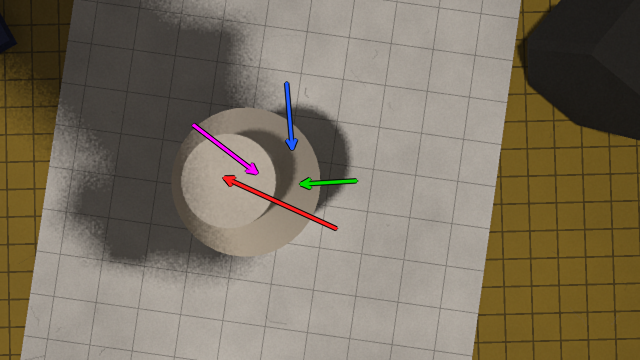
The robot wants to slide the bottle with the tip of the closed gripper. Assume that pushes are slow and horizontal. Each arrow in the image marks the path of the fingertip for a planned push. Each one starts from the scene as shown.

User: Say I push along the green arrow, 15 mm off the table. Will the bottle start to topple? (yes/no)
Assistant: no

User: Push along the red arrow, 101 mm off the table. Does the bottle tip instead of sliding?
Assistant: Yes.
